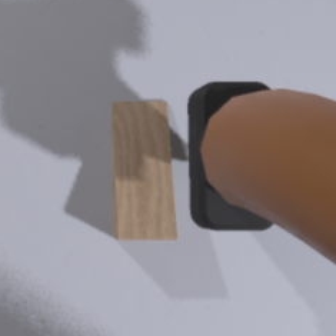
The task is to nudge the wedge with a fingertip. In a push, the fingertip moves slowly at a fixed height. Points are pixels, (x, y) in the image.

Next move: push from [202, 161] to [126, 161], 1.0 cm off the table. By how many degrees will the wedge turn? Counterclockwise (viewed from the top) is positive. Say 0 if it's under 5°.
35
